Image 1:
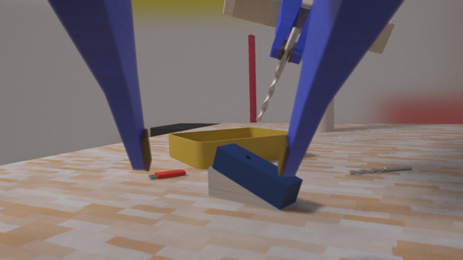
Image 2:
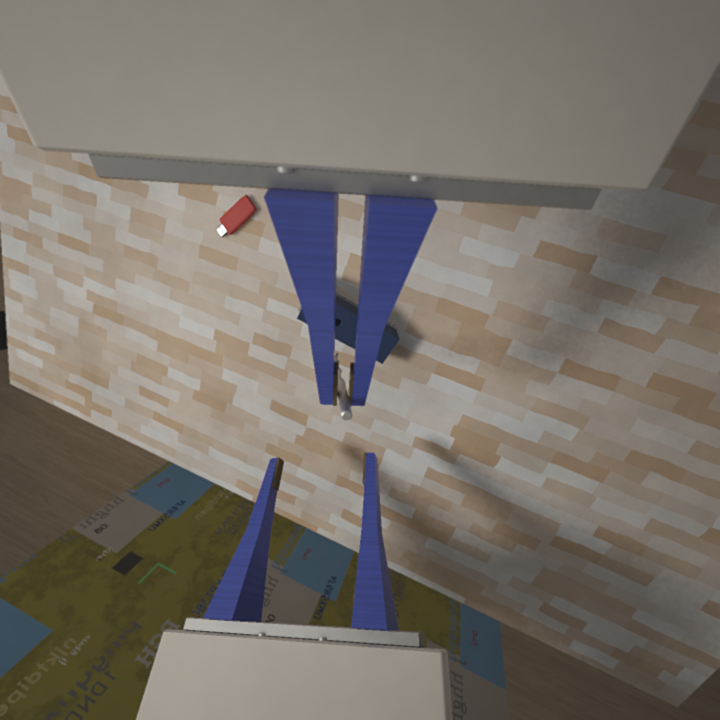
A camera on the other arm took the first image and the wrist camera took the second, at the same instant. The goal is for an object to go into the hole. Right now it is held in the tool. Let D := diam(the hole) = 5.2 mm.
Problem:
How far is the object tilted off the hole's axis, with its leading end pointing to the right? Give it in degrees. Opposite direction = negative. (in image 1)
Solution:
-7
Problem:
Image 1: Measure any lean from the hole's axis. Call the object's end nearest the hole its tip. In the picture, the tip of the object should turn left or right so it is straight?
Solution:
right
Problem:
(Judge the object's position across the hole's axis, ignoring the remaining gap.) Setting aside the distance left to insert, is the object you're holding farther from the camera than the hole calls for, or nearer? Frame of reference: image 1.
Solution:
Nearer
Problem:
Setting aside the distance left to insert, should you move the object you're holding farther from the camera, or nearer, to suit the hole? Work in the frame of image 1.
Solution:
Farther
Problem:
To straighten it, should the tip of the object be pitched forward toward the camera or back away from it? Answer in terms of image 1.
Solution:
The tip should be pitched back away from the camera.
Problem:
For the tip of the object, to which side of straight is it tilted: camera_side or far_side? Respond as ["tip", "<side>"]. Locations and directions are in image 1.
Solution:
["tip", "camera_side"]
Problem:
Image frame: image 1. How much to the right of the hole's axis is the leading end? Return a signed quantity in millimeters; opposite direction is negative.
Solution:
-0.6
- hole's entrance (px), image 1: (249, 157)
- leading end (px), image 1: (258, 120)
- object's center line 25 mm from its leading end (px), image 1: (271, 88)
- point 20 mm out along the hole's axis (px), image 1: (255, 133)
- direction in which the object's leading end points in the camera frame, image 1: [-0.35, 0.90, 0.26]
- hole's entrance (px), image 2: (337, 322)
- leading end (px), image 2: (335, 355)
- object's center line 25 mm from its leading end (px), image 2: (338, 373)
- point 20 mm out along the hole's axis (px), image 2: (336, 334)
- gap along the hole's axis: 32.6 mm
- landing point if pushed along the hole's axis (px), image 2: (337, 334)
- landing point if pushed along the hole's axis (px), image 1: (247, 161)
